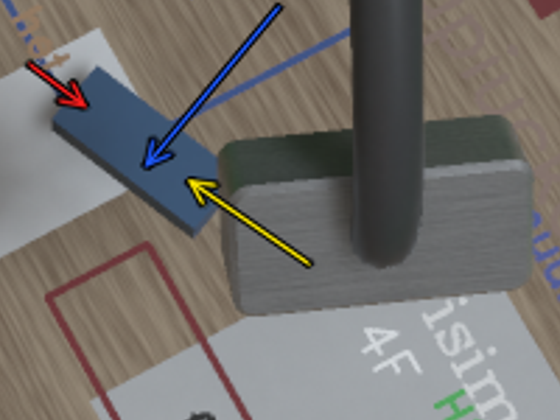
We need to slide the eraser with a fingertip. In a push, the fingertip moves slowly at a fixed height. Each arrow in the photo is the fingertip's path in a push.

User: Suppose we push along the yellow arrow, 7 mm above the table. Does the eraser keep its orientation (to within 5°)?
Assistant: Yes.
